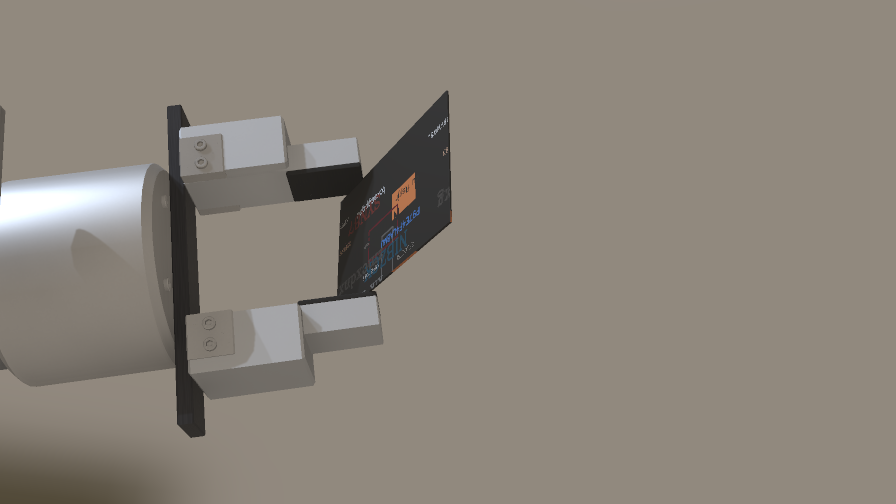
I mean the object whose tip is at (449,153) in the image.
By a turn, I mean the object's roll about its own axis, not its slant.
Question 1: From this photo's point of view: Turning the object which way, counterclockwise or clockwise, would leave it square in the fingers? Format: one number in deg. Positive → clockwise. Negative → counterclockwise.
-8
